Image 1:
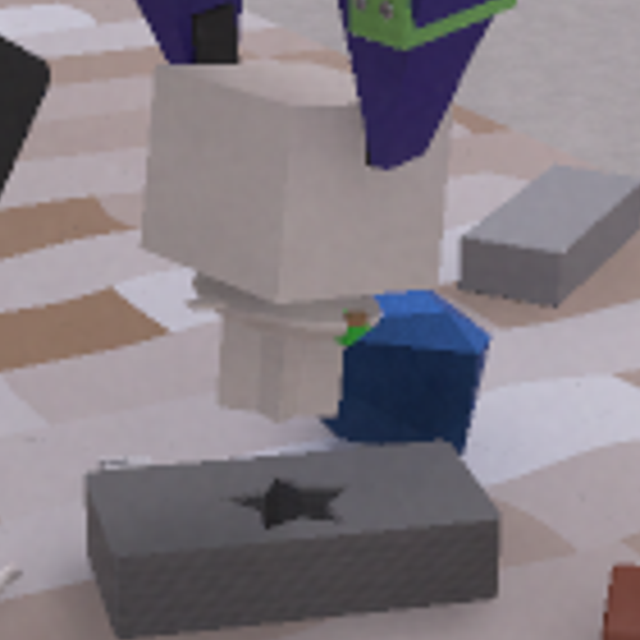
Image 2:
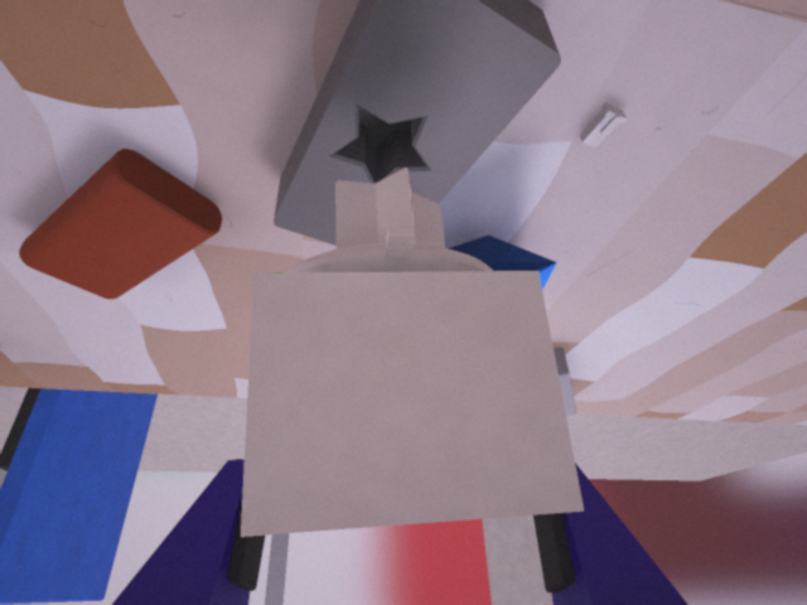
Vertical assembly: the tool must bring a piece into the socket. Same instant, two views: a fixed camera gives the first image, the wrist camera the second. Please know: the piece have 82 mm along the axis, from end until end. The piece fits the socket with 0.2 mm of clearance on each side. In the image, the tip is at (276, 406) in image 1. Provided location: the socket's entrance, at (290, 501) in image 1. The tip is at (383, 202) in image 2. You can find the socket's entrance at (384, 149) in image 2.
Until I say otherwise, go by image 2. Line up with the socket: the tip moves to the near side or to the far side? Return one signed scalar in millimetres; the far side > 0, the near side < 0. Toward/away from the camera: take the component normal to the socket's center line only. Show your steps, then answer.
Image 2: tip at (383, 202), socket at (384, 149)
Image 1: tip at (276, 406), socket at (290, 501)
Let g be the gap along the axis, d the offset away from image 2's camera, and s the offset to the right in image 2
s ≈ -0.5 mm
In image 2 it looks 14.1 mm out along the axis: 0.63 g + 0.77 d = 14.1
In image 1 it looks 24.3 mm out along the axis: 0.9 g + 0.29 d + 0.32 s = 24.3
Solving: g = 28.9 mm, d = -5.3 mm
Answer: 5.3
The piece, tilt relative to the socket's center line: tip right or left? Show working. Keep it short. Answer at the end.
Tip at (383, 202)
50 mm back along its center line: (393, 373)
If it were straight, that would be at (385, 363)
The difference has a component of 8.6 px right
At about 4.29 px/mm, that's 8.6 / 4.29 = 2.0 mm
Its back end leans asin(2.0 / 50) = 2° that way, so its tip points left
Answer: left
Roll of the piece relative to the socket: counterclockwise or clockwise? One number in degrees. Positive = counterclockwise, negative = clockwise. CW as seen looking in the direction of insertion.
24
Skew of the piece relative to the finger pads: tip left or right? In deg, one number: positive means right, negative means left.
-4
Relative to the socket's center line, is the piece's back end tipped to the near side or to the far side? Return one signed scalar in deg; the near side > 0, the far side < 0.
-8
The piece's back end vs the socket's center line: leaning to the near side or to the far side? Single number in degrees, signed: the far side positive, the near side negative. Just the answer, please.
8
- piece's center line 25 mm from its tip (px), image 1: (284, 311)
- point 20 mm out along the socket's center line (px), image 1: (291, 431)
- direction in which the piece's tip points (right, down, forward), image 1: [-0.10, 0.94, 0.34]
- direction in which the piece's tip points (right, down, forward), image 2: [-0.07, -0.91, 0.41]
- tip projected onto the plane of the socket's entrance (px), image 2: (382, 135)
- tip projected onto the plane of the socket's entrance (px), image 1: (276, 507)
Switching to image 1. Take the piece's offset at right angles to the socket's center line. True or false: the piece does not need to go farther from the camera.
False
